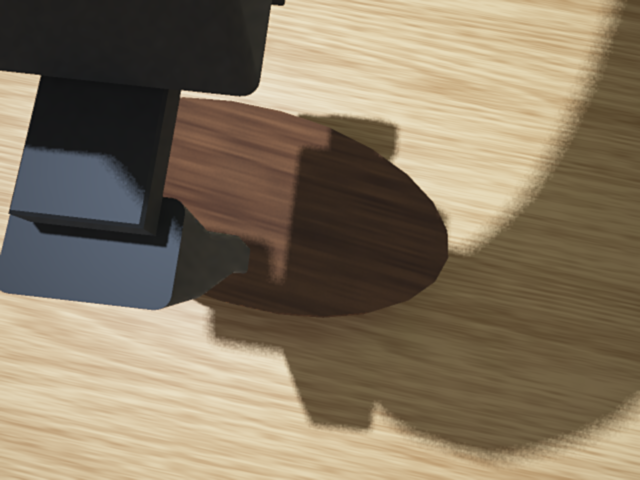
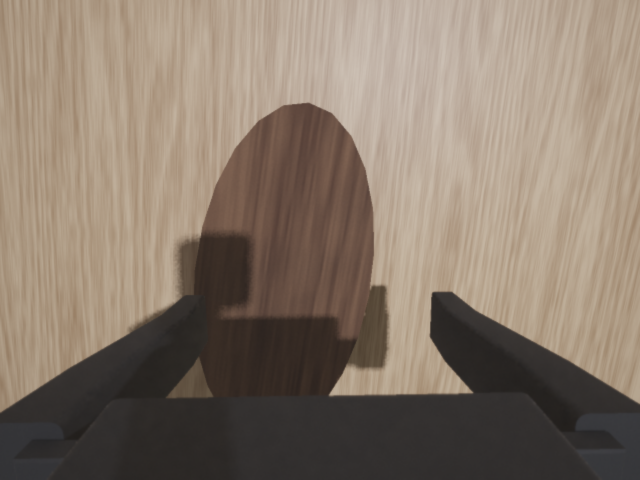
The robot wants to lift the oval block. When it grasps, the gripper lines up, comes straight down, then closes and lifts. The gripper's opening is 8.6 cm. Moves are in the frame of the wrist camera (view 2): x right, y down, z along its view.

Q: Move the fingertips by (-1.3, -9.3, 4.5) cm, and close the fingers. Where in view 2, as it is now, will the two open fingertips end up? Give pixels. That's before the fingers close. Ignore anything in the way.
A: (204, 112) and (381, 109)

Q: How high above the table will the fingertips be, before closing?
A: 1.3 cm

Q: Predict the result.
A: It slips out as the fingers close.
